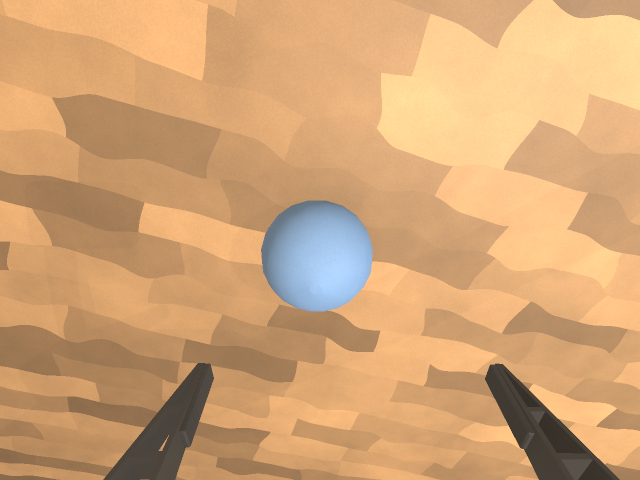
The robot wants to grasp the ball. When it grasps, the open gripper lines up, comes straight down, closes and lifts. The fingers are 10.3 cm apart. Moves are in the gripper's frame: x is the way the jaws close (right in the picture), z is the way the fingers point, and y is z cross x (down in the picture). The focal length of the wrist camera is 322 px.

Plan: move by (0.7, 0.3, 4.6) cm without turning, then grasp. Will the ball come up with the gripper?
No.

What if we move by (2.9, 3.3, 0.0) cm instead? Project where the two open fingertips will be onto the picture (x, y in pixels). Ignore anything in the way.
(293, 423) and (536, 424)

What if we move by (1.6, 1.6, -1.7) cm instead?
(252, 441) and (543, 442)
